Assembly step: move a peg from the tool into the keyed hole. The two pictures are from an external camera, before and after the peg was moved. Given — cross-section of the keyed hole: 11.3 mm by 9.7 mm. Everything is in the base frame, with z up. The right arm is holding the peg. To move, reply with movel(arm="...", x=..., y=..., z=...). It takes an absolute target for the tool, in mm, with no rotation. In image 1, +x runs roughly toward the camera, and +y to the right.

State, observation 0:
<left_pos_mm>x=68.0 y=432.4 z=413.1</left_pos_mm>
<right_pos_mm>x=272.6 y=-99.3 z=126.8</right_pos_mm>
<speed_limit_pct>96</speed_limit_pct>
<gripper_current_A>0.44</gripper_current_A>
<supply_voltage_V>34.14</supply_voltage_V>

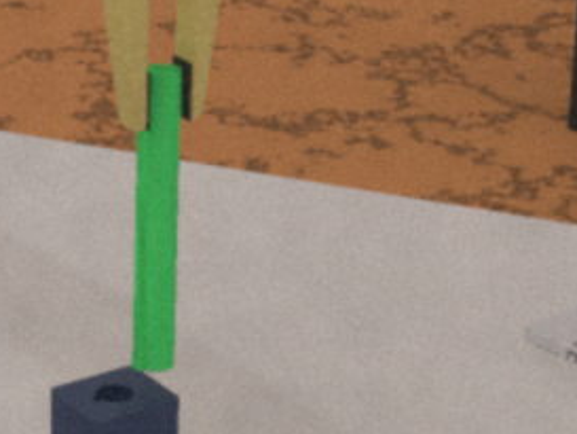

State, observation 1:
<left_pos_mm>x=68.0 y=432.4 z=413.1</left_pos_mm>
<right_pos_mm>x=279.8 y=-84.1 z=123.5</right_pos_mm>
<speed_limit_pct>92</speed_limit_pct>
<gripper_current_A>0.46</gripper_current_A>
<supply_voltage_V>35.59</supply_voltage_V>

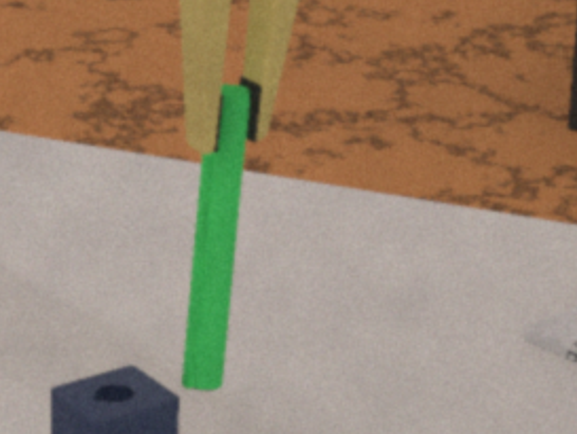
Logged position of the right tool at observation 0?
x=272.6 y=-99.3 z=126.8
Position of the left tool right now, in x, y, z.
x=68.0 y=432.4 z=413.1
